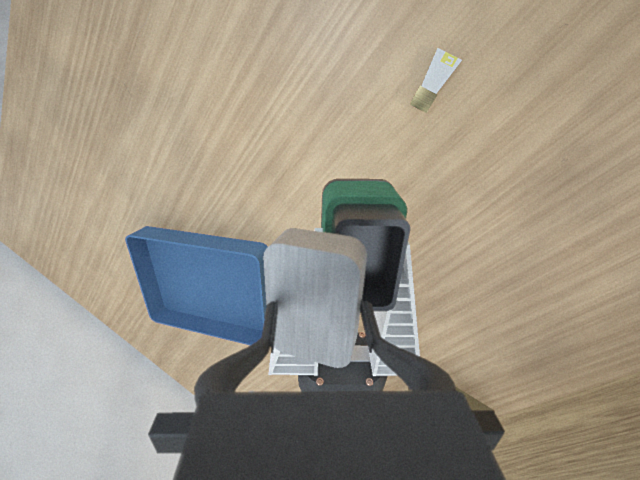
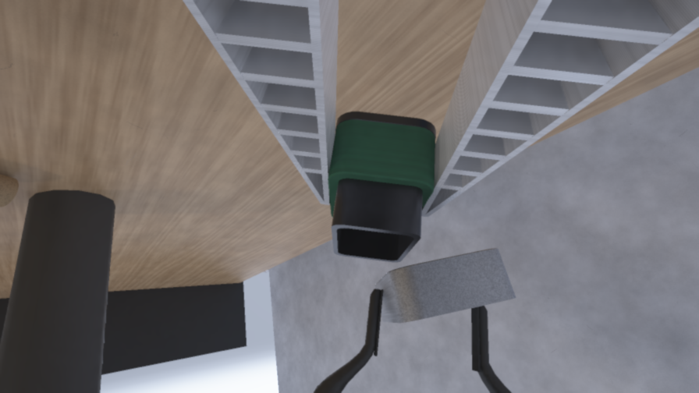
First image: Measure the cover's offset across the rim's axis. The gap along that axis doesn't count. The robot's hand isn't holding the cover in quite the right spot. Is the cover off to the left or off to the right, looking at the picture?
It's off to the left.
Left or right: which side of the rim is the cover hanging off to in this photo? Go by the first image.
left
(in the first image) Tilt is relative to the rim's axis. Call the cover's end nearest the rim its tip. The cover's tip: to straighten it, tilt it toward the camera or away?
Toward, by 6°.
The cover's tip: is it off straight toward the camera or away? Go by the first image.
Away, by 6°.
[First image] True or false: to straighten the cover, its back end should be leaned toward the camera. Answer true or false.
false
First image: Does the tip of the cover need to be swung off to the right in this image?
No.
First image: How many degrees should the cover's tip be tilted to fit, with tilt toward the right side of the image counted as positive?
-18°
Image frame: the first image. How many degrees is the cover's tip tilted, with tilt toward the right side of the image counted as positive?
18°
